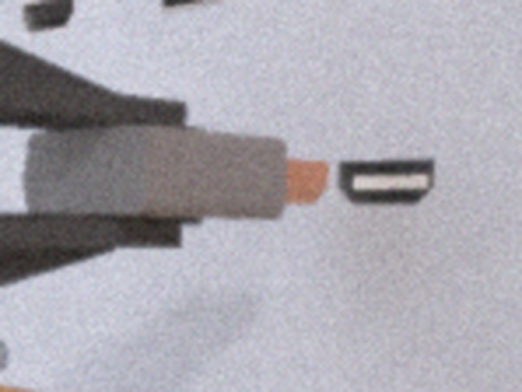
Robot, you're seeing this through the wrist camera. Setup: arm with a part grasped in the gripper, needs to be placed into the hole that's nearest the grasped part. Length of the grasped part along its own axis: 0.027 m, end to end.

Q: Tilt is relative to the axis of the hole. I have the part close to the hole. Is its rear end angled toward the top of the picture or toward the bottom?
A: Top

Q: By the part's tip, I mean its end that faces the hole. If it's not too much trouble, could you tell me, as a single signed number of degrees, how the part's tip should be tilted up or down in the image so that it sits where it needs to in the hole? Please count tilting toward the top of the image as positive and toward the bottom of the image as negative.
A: +2°

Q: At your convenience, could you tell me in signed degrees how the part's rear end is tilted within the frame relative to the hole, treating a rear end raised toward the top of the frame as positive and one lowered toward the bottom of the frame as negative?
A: +2°

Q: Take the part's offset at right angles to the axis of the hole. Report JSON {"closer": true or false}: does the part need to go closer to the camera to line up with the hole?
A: {"closer": true}

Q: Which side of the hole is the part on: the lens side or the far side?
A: the far side

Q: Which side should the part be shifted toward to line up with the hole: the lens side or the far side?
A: the lens side
